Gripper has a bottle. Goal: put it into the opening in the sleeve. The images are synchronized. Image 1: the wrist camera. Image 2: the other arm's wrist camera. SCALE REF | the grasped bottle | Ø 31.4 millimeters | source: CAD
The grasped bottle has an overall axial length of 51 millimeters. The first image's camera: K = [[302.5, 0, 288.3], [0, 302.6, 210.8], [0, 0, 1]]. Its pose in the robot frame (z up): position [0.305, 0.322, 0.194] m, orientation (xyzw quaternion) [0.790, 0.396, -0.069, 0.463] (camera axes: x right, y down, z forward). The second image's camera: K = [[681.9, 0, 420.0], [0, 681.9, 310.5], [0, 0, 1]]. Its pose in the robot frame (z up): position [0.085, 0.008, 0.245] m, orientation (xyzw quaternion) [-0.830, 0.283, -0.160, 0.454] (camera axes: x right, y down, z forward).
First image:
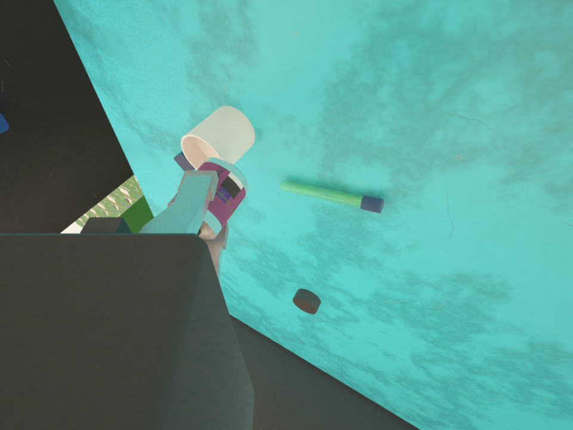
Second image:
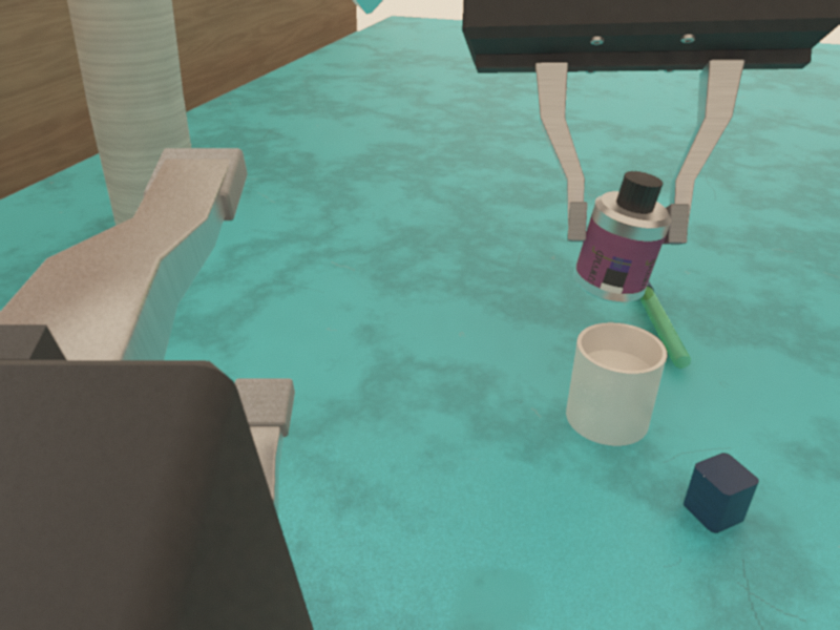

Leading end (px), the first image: (228, 174)
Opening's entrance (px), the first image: (202, 157)
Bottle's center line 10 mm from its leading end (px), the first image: (219, 186)
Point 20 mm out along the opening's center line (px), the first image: (182, 175)
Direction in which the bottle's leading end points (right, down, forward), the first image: [0.47, -0.76, 0.46]
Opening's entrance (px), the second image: (621, 346)
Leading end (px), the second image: (607, 285)
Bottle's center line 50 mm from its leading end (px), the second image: (643, 180)
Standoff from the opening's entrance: 10.6 mm
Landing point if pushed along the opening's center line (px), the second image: (603, 306)
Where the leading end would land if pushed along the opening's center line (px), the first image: (238, 164)
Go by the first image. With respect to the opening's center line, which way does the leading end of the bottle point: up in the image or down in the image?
Up
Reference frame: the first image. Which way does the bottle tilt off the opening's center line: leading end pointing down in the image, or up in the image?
Up
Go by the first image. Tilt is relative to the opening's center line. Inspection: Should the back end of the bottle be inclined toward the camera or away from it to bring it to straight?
The back end should be inclined 5° toward the camera.
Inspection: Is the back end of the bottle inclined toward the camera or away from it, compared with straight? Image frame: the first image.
The back end is inclined 5° away from the camera.
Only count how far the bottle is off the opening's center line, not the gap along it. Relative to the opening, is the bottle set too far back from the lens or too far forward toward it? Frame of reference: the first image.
Too far forward toward the lens, 25.2 mm.
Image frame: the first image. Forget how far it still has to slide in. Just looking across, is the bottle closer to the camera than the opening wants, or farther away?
closer
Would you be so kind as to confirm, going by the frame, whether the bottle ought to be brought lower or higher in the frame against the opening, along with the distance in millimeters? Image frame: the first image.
Higher, 19.0 mm
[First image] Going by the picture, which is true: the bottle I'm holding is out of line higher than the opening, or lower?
lower
